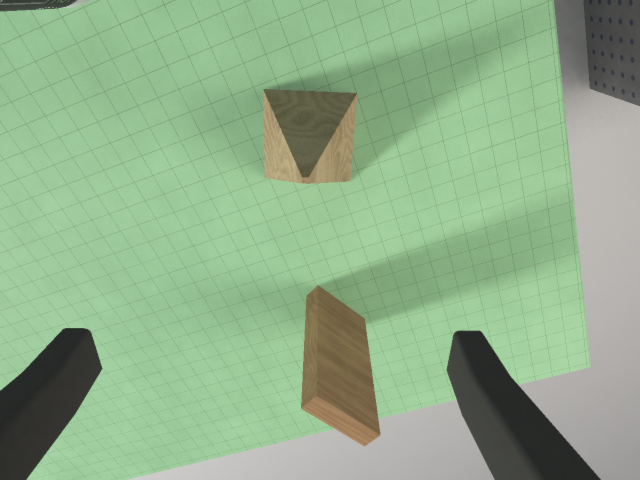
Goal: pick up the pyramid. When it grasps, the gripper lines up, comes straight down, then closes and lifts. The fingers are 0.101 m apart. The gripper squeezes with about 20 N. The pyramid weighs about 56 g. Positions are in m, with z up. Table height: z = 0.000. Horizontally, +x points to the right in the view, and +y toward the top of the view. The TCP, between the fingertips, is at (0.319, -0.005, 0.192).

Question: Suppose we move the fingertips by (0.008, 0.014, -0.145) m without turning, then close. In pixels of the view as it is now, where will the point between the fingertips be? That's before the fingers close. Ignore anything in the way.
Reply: (311, 150)

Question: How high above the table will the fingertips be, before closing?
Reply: 0.047 m

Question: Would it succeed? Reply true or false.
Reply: true

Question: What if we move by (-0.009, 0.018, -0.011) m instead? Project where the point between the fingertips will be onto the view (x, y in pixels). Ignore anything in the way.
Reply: (241, 277)

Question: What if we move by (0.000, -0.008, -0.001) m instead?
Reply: (275, 368)

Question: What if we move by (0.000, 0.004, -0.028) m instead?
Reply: (280, 284)

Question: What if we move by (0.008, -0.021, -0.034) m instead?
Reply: (305, 330)

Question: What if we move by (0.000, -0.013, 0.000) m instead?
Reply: (275, 384)

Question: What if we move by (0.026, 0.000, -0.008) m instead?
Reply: (362, 332)

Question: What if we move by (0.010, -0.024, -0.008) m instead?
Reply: (309, 389)
